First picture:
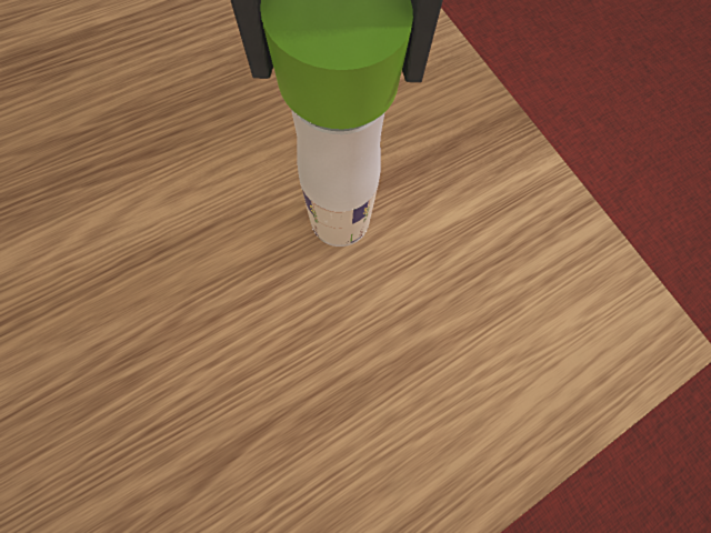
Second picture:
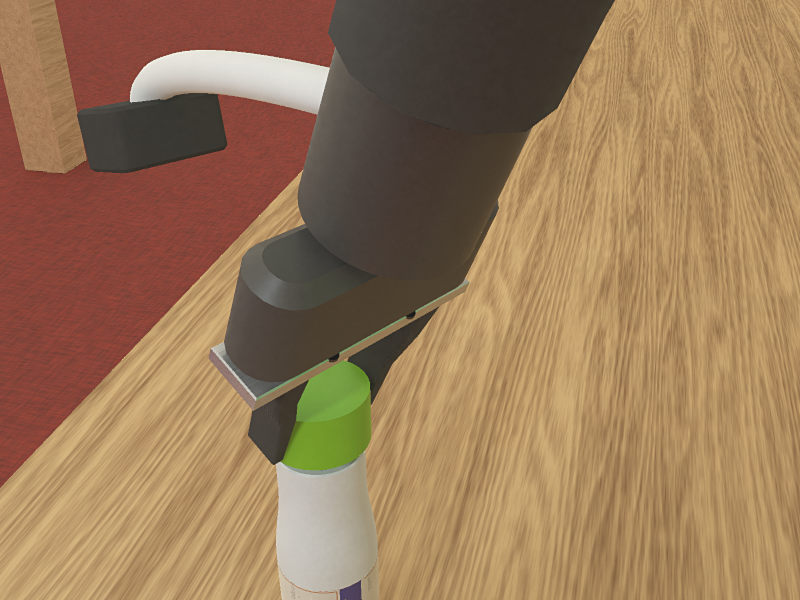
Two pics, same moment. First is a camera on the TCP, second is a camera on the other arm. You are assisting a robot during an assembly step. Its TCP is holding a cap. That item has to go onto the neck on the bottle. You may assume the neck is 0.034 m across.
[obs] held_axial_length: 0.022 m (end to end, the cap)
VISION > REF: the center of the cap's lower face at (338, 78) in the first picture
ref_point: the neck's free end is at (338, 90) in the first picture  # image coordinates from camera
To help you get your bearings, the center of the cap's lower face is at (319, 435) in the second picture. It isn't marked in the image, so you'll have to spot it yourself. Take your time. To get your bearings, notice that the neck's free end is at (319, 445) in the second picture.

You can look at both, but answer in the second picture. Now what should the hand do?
It's lined up and straight, so guide it straight on.

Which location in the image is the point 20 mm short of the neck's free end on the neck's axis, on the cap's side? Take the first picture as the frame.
(337, 33)

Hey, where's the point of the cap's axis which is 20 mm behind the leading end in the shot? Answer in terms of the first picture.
(338, 15)

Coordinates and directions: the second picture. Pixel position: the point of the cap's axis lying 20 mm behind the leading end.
(316, 392)

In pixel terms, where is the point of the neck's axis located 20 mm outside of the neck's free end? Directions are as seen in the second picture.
(316, 402)

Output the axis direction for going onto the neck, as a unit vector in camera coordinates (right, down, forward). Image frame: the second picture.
[0.01, 0.86, 0.50]

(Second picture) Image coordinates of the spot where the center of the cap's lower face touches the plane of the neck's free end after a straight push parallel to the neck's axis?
(319, 445)

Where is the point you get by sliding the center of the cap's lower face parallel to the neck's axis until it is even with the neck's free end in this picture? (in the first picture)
(338, 89)
